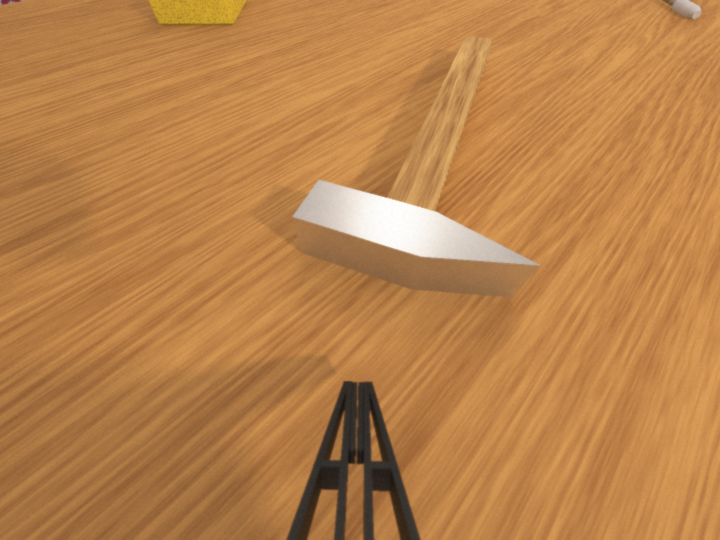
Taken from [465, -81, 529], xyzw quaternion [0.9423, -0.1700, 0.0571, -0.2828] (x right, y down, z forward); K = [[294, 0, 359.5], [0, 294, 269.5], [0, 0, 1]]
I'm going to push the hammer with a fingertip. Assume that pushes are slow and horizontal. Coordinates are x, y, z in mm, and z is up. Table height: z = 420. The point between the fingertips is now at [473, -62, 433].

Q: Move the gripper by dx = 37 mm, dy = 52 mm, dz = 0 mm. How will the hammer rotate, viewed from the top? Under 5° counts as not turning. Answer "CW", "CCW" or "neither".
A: neither

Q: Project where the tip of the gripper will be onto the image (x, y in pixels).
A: [395, 235]

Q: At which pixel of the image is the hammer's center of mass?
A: [399, 218]

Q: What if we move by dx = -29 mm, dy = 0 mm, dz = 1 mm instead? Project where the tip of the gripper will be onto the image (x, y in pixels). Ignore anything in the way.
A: [262, 424]

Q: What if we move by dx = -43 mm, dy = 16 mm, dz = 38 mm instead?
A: [132, 346]

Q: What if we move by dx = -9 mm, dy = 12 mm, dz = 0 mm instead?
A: [318, 362]

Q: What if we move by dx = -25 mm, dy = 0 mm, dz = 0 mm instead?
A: [278, 419]
